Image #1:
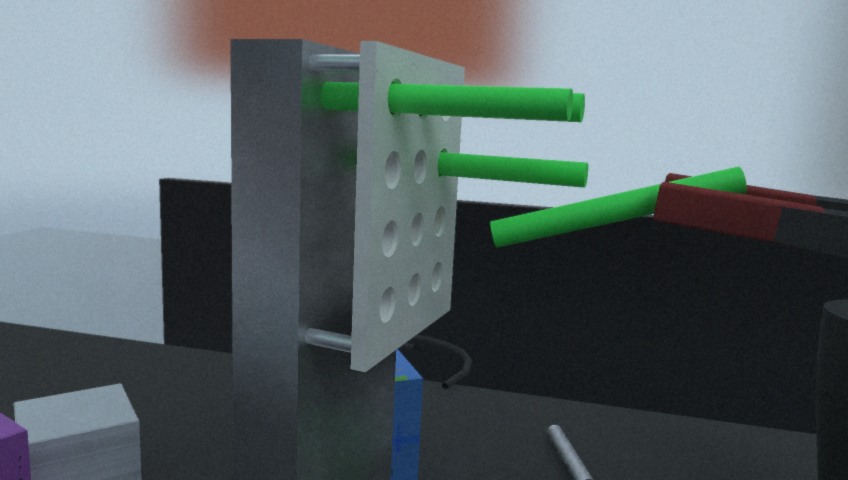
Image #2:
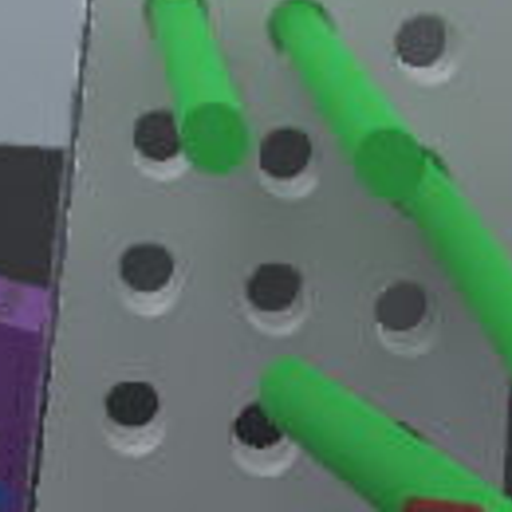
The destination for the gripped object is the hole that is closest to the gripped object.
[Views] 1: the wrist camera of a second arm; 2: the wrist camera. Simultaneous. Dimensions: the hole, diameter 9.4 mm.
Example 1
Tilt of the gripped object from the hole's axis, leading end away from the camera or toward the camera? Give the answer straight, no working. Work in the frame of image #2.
away
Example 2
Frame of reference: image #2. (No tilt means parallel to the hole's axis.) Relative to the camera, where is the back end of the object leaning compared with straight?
Toward the camera
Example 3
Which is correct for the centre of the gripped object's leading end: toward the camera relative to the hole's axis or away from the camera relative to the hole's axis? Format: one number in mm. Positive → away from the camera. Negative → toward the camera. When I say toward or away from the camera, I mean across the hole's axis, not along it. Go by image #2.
-3.4
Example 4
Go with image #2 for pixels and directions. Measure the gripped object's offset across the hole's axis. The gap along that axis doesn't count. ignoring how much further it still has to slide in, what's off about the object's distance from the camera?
it's too close
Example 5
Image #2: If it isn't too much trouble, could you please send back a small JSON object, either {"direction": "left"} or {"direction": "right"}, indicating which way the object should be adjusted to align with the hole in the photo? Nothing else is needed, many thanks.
{"direction": "right"}
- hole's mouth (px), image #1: (417, 229)
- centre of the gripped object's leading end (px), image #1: (493, 234)
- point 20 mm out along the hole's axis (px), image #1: (473, 236)
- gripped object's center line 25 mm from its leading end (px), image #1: (573, 217)
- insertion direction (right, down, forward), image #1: [-0.92, -0.12, 0.37]
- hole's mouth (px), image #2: (276, 298)
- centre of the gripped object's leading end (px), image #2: (287, 392)
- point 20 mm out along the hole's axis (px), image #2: (302, 377)
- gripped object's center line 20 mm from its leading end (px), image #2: (361, 447)
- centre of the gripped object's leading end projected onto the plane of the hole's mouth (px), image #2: (254, 282)
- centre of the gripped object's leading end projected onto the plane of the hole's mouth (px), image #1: (413, 225)
